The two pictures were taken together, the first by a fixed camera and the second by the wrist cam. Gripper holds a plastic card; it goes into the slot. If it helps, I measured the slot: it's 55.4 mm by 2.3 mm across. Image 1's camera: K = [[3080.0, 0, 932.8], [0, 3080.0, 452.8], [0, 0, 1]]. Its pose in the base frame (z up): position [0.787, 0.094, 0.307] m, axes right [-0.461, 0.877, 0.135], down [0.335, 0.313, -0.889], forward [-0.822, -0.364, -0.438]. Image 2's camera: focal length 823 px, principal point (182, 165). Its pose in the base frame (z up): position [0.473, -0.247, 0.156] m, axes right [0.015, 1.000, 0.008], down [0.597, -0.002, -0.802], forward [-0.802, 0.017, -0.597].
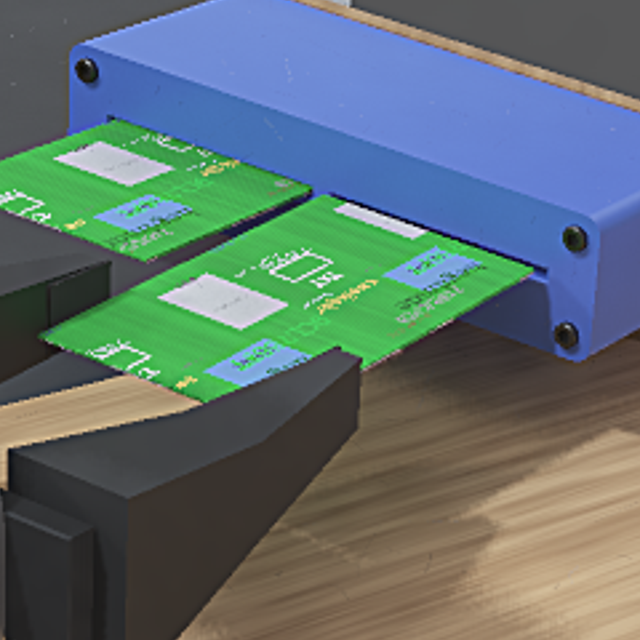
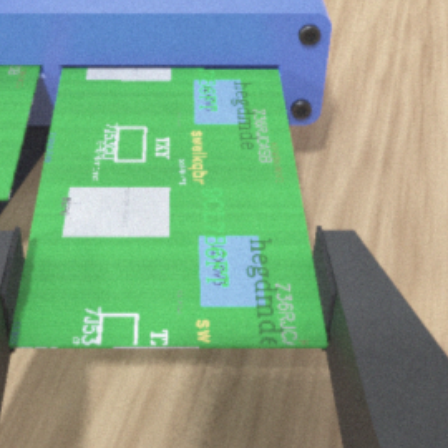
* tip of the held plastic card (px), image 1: (428, 232)
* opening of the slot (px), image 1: (436, 237)
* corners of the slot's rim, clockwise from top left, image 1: (330, 194), (546, 270), (545, 280), (329, 204)
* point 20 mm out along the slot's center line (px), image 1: (378, 264)
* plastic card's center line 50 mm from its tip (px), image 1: (273, 314)
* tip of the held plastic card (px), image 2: (170, 70)
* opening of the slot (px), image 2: (170, 70)
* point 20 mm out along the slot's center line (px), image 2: (171, 113)
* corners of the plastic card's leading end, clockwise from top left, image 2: (67, 68), (272, 69), (272, 72), (68, 71)
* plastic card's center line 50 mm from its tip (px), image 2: (169, 204)
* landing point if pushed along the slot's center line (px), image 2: (170, 64)
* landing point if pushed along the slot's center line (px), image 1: (436, 228)

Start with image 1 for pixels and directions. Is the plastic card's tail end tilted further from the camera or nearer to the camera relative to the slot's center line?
further

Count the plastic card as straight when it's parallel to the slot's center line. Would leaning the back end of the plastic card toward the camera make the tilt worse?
No

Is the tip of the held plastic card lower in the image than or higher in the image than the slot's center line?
higher

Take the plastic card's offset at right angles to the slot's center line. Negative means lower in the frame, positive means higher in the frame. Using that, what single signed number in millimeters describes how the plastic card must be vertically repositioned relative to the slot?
-1.5 mm

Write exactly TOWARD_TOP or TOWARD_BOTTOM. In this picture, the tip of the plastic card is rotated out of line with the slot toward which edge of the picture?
TOWARD_TOP

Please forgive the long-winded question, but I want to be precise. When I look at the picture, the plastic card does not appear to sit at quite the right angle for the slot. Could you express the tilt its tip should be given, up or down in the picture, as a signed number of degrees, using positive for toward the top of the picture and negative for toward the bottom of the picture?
-2°

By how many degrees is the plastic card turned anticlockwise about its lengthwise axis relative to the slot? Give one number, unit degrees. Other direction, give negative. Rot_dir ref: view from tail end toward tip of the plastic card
0

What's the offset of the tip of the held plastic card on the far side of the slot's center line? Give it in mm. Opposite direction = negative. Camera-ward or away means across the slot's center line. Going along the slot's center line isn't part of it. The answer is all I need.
-1.0

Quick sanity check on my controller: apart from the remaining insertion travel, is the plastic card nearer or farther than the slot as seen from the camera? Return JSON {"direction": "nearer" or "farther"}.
{"direction": "nearer"}
